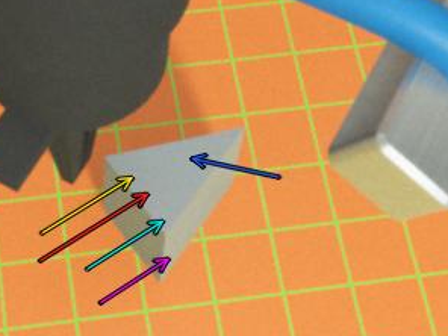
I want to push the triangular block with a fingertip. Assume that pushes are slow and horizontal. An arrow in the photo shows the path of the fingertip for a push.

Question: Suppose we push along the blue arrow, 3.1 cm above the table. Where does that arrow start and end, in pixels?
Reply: From (278, 177) to (192, 158)

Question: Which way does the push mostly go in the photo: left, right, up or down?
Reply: left

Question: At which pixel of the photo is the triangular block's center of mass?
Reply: (168, 199)

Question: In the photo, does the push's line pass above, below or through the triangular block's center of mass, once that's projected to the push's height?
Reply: Above it

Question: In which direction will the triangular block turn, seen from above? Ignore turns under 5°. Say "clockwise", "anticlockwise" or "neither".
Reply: anticlockwise
